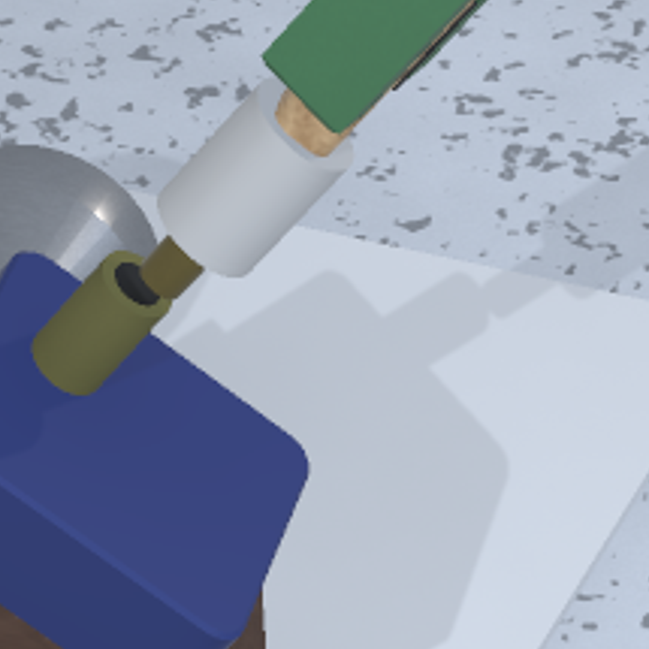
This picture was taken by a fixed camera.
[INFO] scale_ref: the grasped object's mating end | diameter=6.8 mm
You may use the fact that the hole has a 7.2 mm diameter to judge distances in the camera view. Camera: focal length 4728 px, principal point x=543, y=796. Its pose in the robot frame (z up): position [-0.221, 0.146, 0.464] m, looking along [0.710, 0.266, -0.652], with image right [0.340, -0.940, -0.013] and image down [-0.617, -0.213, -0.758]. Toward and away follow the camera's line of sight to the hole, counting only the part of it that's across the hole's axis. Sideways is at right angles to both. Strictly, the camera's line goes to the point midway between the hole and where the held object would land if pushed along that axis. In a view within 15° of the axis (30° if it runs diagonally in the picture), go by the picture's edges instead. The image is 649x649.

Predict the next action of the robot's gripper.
Tilt the grasped object's rear end 7° closer to the camera, pivoting on its tip. Move the grasped object 1.9 mm left. Then push it straight in.
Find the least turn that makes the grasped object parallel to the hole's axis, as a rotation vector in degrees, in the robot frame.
[-1, -6, -4]
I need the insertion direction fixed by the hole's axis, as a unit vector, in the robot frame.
[-0.08, 0.61, -0.79]
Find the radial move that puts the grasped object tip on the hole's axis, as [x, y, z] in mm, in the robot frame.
[0.5, 1.5, 1.1]
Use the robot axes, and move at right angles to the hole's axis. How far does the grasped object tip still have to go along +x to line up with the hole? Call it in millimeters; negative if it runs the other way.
0.5
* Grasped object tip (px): x=159, y=281
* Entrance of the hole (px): x=137, y=283
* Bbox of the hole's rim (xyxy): [114, 262, 160, 305]
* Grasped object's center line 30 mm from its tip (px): x=295, y=134
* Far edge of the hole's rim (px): x=148, y=272
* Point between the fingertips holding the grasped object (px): x=340, y=66
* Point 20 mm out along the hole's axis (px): x=218, y=194
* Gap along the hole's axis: 3.2 mm
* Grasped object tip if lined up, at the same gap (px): x=150, y=269
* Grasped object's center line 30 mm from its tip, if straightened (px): x=283, y=144
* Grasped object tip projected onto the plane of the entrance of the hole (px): x=146, y=295
